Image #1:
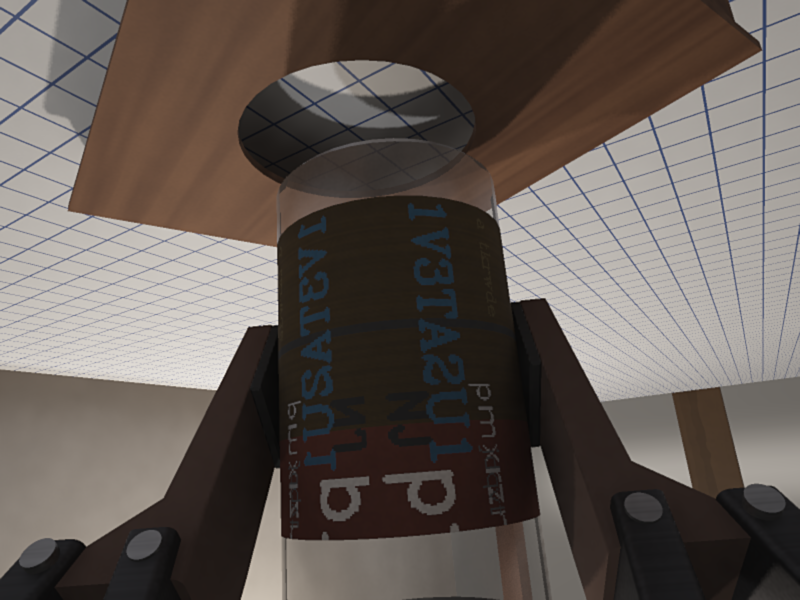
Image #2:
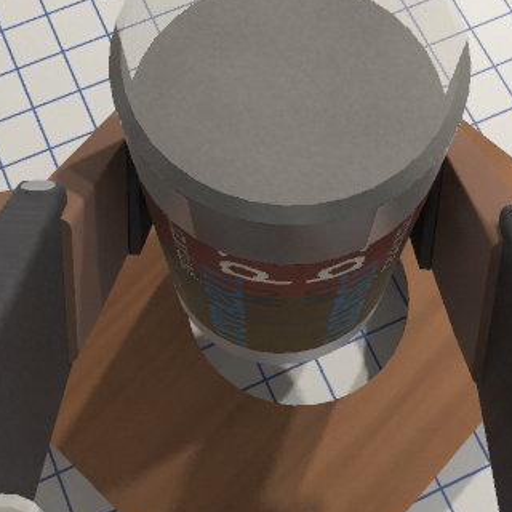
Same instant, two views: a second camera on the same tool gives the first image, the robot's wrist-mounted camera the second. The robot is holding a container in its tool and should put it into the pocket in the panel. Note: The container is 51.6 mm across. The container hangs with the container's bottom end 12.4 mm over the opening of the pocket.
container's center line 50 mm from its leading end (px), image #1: (401, 402)
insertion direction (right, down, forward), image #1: [-0.08, -0.95, 0.29]
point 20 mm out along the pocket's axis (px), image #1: (363, 218)
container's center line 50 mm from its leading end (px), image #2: (283, 175)
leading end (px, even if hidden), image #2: (279, 261)
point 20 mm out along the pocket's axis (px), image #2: (301, 269)
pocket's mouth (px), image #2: (297, 293)
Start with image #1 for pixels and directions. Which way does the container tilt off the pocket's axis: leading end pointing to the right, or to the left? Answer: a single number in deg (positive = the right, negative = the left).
0.0
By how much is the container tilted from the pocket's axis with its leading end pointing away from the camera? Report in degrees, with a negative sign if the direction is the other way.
0.0
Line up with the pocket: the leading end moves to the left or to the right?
left
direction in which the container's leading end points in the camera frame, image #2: [0.00, 0.33, 0.94]
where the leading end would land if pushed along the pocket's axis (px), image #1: (382, 150)
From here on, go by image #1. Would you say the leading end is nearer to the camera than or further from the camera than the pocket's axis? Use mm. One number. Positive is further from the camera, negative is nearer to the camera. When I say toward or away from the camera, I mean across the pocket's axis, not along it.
3.8
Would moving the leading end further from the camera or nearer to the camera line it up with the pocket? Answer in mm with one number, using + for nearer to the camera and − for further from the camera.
3.8
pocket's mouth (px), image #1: (359, 142)
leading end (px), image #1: (385, 194)
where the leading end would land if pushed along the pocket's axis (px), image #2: (278, 276)
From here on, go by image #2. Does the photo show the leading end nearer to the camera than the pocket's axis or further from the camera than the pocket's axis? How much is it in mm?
further, 4.1 mm
